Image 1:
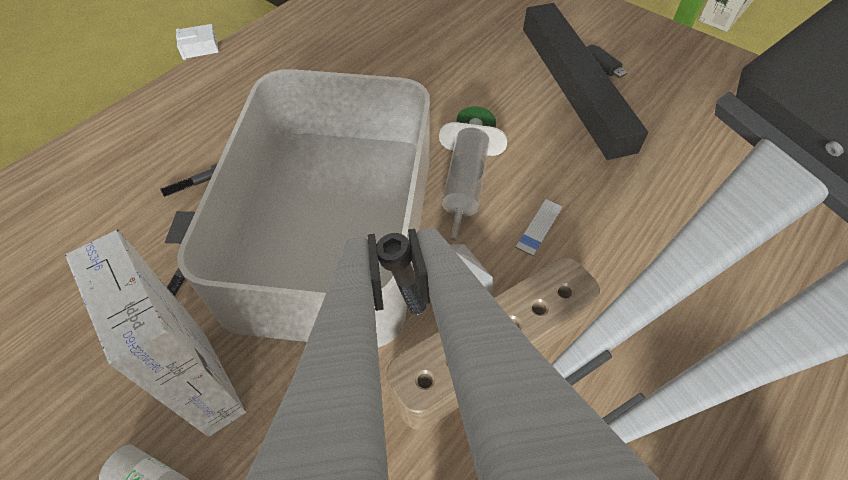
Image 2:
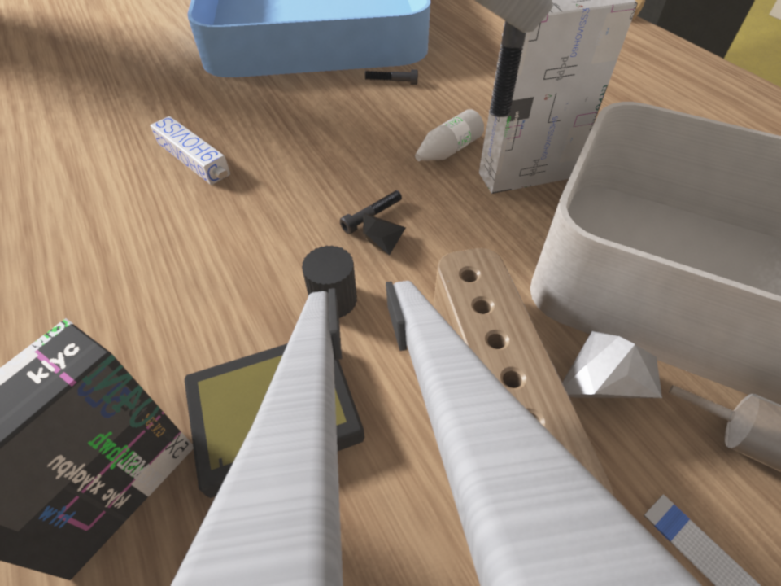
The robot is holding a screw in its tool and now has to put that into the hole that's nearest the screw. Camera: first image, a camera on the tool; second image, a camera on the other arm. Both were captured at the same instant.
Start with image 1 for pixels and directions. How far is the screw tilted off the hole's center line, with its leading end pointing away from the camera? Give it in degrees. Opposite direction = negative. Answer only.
+1

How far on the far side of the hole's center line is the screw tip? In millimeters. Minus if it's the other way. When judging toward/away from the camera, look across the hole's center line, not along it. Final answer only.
-0.4

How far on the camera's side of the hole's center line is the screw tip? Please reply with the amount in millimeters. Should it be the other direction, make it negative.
+0.4

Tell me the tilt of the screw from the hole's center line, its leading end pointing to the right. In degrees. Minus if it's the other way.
+10

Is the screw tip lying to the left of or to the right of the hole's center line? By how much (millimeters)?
Left, 2.3 mm

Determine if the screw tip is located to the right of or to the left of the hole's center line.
Left
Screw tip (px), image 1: [417, 306]
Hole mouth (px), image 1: [425, 379]
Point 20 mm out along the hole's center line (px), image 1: [424, 362]
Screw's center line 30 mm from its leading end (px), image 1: [396, 257]
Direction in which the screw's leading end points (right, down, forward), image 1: [0.17, 0.54, 0.83]
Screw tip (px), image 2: [499, 113]
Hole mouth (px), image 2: [469, 274]
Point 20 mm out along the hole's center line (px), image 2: [476, 238]
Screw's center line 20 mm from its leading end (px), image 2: [513, 37]
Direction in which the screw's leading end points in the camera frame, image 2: [-0.03, 0.74, 0.68]
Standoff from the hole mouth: 69.0 mm
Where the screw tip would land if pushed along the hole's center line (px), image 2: [469, 269]
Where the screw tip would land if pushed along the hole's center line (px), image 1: [419, 381]

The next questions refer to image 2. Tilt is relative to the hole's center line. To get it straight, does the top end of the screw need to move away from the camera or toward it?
Toward

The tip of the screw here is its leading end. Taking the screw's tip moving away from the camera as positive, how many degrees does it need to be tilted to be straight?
10°
